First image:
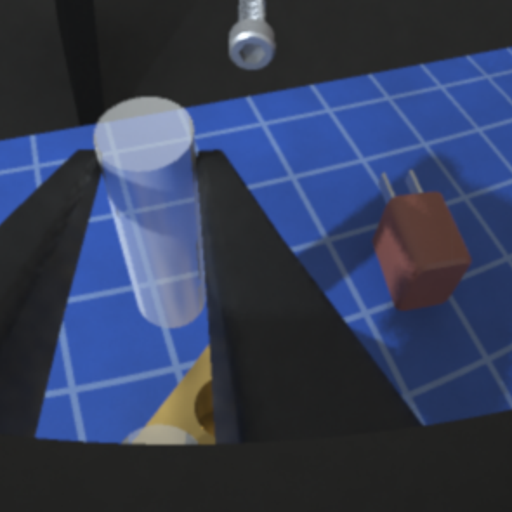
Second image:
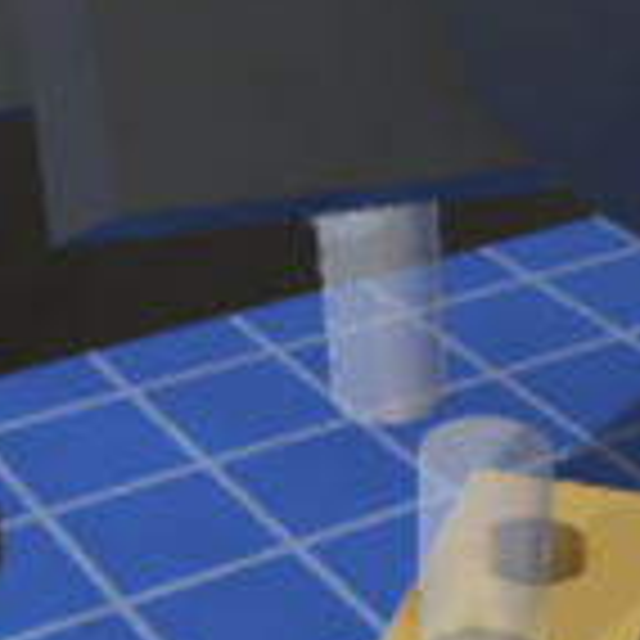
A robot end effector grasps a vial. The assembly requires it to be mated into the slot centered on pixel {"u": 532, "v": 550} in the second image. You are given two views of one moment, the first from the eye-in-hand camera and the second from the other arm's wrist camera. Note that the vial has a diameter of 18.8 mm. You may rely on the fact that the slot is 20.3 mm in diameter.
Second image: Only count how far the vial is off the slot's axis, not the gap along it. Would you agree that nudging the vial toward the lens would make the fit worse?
No

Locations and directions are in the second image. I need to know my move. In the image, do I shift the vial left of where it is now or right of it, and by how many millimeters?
Right of it, 24.3 mm

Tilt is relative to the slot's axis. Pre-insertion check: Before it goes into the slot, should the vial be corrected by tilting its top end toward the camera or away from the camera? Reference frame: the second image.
Its top end should be tilted 5° away from the camera.

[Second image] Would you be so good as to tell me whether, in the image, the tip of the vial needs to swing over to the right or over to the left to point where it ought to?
It needs to swing 3° over to the left.
